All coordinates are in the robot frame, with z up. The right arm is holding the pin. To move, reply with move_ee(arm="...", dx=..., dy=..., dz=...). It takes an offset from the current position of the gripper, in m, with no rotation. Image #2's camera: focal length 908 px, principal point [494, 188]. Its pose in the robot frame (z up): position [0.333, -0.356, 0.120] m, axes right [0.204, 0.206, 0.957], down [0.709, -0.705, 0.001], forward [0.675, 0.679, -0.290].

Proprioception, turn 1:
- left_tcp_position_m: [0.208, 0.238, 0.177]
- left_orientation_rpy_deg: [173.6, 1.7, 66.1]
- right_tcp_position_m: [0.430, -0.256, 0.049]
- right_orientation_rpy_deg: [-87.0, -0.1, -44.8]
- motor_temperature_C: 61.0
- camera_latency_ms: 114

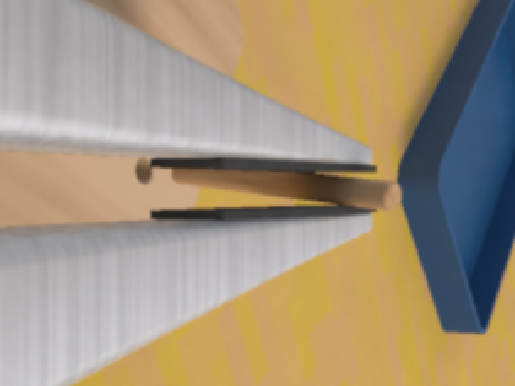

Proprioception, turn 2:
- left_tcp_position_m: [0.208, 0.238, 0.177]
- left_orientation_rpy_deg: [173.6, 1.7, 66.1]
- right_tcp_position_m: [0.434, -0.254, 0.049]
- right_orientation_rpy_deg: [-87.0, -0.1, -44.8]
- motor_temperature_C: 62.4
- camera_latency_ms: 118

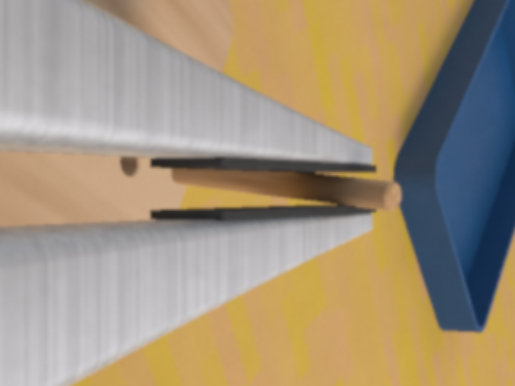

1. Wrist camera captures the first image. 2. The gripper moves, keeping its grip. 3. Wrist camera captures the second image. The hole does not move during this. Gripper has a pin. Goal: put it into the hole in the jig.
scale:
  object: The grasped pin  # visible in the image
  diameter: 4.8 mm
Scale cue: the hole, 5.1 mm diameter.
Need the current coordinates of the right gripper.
[0.434, -0.254, 0.049]
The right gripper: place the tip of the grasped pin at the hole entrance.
move_ee(arm="right", dx=0.000, dy=0.003, dz=-0.012)
